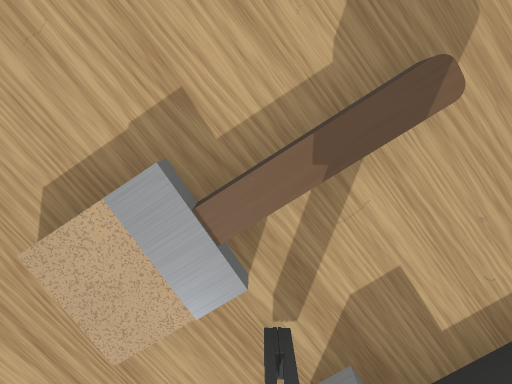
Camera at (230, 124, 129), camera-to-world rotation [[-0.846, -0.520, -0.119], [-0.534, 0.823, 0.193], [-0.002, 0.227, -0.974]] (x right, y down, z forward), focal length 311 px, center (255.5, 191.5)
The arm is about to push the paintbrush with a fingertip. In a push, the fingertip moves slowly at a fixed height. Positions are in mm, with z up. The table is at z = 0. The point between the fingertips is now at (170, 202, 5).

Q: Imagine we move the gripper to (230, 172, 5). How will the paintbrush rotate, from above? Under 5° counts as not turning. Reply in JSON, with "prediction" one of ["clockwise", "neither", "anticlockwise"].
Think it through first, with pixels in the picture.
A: The push goes from (276, 339) to (194, 219).
In the picture, it goes mostly up.
The center of mass is at (198, 228).
The push's line passes through the center of mass.
Pushing up, through the center of mass, slides it with almost no turn.
Answer: {"prediction": "neither"}

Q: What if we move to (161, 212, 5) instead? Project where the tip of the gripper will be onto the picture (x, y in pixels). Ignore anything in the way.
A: (280, 362)

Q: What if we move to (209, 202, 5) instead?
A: (203, 298)

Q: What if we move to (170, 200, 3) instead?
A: (279, 331)

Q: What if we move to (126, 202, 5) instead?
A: (354, 382)
